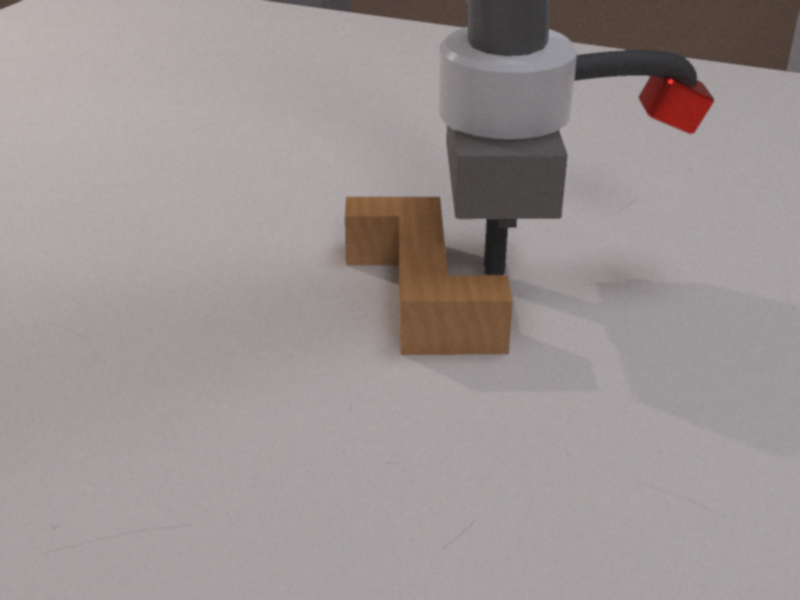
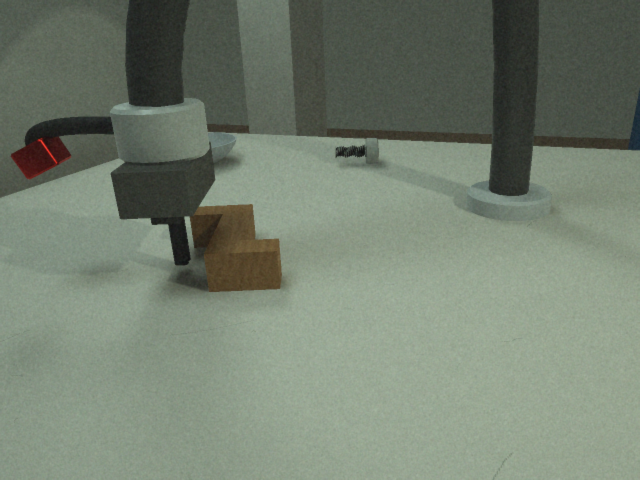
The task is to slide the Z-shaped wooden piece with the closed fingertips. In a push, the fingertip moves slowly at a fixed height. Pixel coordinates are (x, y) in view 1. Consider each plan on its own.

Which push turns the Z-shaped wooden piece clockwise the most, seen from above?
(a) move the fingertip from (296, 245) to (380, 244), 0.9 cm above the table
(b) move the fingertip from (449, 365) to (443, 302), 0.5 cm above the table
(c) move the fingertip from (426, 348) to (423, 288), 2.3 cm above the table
(a)
